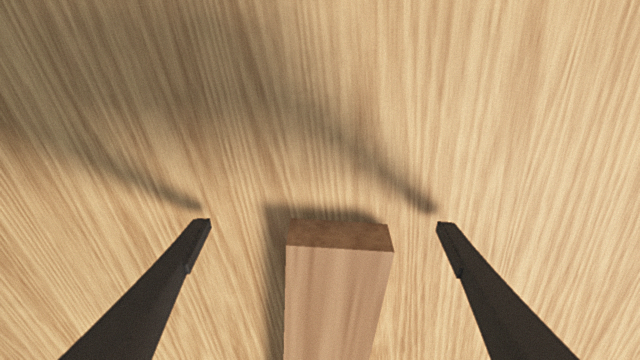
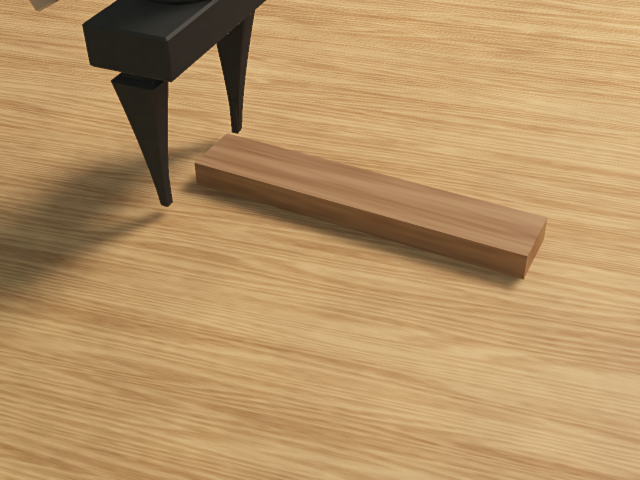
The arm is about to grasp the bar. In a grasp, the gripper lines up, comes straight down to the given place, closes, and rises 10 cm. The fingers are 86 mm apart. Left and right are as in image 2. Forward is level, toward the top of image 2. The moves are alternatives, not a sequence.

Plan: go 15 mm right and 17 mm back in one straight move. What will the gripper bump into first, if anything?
Nothing

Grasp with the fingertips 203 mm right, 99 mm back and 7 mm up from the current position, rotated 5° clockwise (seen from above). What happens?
The fingers miss it, and close on air.

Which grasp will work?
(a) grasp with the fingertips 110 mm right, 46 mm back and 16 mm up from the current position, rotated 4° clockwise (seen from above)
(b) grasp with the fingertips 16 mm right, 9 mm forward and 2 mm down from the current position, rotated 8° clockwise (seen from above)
(b)
